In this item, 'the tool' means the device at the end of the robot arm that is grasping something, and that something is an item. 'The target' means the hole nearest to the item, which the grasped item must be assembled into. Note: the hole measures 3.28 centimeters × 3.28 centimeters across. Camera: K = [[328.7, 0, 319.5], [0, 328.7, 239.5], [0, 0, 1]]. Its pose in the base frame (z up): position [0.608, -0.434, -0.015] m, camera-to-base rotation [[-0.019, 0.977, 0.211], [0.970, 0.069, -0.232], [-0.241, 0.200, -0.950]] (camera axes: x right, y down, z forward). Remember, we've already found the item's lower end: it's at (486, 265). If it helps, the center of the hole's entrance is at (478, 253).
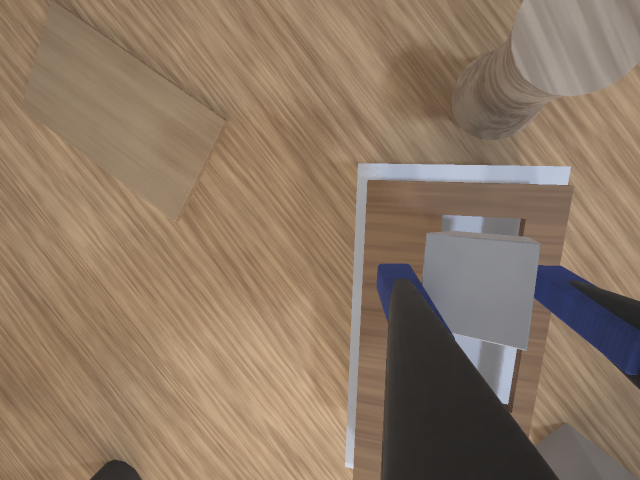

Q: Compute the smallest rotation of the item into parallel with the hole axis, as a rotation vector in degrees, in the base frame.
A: [-16, 8, 0]
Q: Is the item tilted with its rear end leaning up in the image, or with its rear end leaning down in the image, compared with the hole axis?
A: Up
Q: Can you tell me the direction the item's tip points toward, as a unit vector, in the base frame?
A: [0.14, 0.28, -0.95]
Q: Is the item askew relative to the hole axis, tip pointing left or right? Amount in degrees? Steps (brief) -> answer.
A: Tip at (486, 265)
50 mm back along its center line: (475, 285)
If it were straight, that would be at (533, 320)
The difference has a component of 59.3 px left
At about 4.32 px/mm, that's 59.3 / 4.32 = 13.7 mm
Its rear end leans asin(13.7 / 50) = 16° that way, so its tip points right
Answer: Right, 16°
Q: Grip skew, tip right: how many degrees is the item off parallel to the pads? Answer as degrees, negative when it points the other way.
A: 29
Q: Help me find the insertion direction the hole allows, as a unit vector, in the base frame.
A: [0.00, 0.00, -1.00]
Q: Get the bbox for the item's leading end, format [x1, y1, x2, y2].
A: [448, 230, 527, 303]
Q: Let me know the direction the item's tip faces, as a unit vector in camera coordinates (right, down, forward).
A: [0.50, -0.03, 0.87]
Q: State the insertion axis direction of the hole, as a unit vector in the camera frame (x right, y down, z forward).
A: [0.24, -0.20, 0.95]
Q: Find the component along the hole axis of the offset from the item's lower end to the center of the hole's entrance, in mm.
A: 15.5 mm
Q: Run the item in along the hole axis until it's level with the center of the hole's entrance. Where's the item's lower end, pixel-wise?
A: (477, 256)
